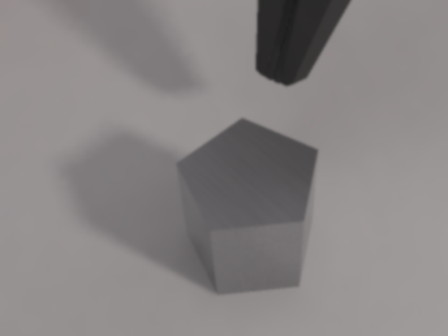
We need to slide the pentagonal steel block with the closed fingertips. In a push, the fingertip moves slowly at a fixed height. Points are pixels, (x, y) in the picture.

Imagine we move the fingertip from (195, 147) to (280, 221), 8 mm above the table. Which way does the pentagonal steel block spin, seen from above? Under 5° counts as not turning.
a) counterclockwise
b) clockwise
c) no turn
b
